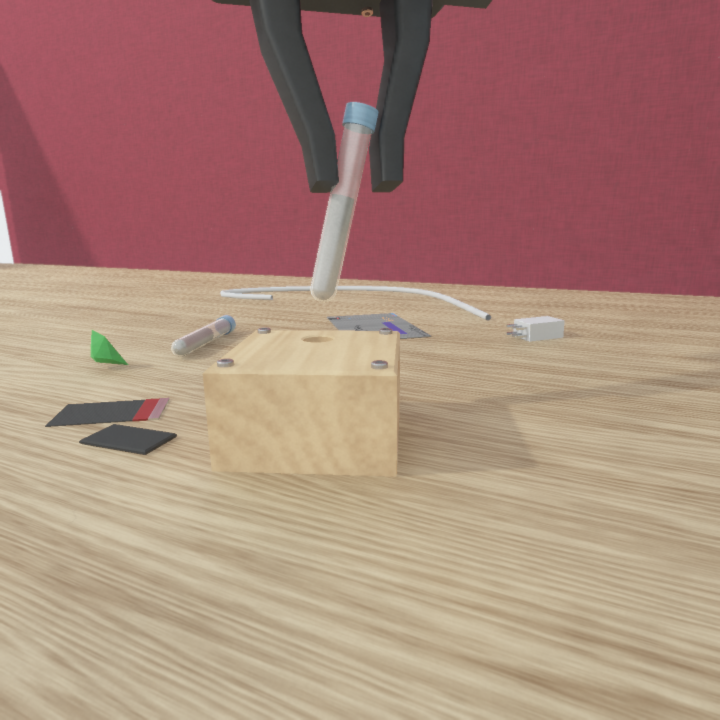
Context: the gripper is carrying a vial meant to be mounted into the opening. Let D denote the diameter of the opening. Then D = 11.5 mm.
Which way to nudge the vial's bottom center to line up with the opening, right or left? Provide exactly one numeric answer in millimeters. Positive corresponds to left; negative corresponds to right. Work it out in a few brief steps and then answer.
Bottom at [320, 301], opening at [317, 338]
Gap along the axis ≈ 12.2 mm
Pushed straight in, it lands at [321, 332]
Its miss has a component of 4.2 px right
Scale that way ≈ 2.6 px/mm
Offset = 4.2 / 2.6 = 1.6 mm
Answer: 1.6
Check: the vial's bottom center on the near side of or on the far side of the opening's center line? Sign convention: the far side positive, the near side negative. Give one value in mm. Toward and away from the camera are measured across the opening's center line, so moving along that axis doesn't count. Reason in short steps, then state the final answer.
Bottom at [320, 301], opening at [317, 338]
Gap along the axis ≈ 12.2 mm
Pushed straight in, it lands at [321, 332]
Its miss has a component of 6.0 px to the far side
Scale that way ≈ 0.57 px/mm
Offset = 6.0 / 0.57 = 10.5 mm
Answer: 10.5
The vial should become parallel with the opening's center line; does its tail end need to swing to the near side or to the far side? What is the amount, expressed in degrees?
Near side, 7°
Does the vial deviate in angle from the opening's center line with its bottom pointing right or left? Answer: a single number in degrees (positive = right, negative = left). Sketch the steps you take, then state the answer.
Bottom at [320, 301]
50 mm back along its center line: [348, 171]
If it were straight, that would be at [316, 165]
The difference has a component of 32.6 px right
At about 2.7 px/mm, that's 32.6 / 2.7 = 12.1 mm
Its tail end leans asin(12.1 / 50) = 14° that way, so its bottom points left
Answer: -14
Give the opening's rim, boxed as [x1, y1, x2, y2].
[302, 335, 333, 342]
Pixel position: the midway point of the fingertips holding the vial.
[356, 186]
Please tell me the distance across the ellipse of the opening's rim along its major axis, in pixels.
31 px
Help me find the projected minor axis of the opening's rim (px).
7 px
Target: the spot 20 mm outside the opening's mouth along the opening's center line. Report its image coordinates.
[316, 285]
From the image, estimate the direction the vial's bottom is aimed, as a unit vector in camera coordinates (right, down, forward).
[-0.22, 0.97, 0.13]
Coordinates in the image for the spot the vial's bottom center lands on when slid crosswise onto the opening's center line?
[316, 306]
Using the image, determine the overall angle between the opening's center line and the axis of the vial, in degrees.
15°
